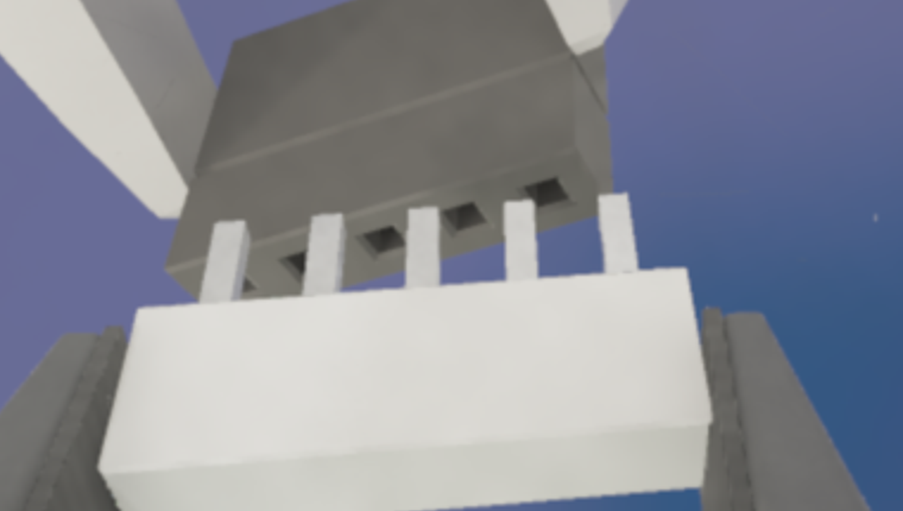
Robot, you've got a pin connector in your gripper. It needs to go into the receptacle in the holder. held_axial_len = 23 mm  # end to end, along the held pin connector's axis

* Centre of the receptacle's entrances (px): (385, 243)
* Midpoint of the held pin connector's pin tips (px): (424, 217)
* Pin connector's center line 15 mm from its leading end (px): (420, 374)
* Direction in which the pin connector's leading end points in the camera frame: [-0.09, -0.63, 0.77]
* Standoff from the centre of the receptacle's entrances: 3.5 mm
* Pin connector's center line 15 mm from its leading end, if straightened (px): (409, 375)
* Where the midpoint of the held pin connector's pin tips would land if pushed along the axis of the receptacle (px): (427, 185)
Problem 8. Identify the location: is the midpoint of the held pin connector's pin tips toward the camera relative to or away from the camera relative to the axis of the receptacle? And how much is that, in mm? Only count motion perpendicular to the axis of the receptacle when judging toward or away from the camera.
8.4 mm toward
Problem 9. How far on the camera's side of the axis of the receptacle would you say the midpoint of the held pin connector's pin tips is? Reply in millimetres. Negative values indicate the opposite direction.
8.4
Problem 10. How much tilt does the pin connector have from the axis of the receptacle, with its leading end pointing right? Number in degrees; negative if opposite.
-3
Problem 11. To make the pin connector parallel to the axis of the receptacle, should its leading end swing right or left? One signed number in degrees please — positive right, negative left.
3
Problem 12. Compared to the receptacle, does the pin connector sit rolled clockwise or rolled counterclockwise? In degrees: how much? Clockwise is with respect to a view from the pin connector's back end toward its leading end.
21° clockwise
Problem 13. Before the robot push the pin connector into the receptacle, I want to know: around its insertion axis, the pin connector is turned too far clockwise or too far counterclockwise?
Too far clockwise
